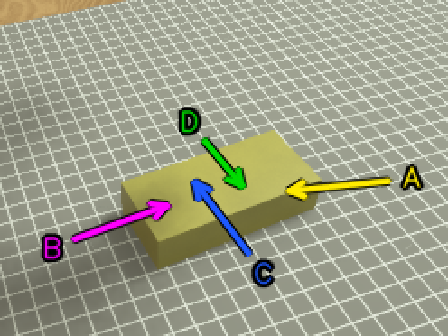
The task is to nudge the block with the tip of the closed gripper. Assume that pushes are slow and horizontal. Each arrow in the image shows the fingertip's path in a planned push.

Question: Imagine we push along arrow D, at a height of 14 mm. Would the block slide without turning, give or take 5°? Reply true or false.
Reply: false
